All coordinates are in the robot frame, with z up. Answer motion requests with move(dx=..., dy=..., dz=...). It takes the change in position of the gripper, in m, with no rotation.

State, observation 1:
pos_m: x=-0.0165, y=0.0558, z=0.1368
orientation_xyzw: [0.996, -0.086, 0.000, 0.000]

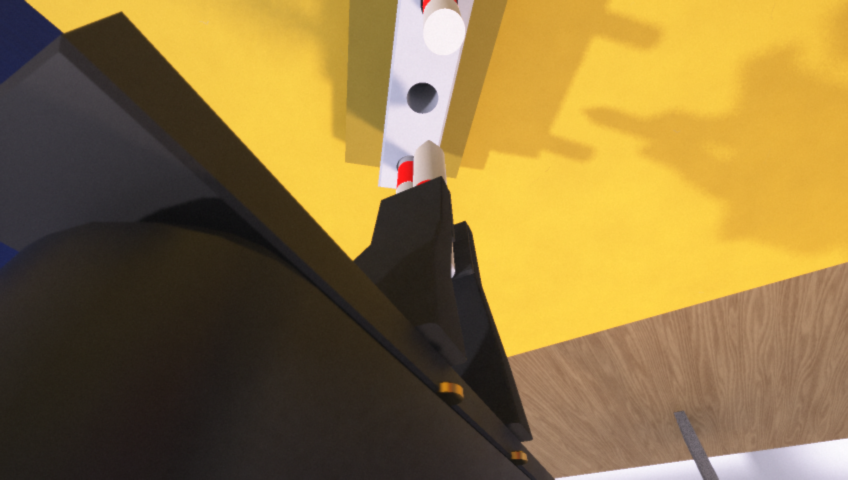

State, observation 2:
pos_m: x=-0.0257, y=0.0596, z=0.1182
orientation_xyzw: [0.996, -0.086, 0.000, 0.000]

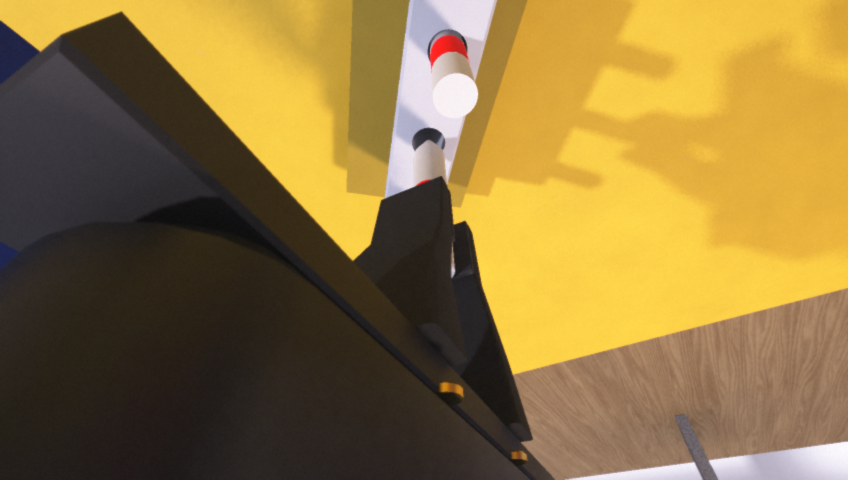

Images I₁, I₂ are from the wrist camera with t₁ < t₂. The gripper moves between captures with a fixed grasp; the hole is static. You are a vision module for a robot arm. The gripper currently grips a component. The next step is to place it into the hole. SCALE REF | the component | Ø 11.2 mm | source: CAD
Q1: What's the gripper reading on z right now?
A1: 0.1182 m

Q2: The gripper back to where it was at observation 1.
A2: move(dx=0.0092, dy=-0.0038, dz=0.0186)

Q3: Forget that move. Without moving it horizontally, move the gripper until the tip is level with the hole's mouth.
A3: move(dx=0.0000, dy=0.0000, dz=-0.0001)

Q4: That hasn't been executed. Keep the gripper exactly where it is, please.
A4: move(dx=0.0000, dy=0.0000, dz=0.0000)
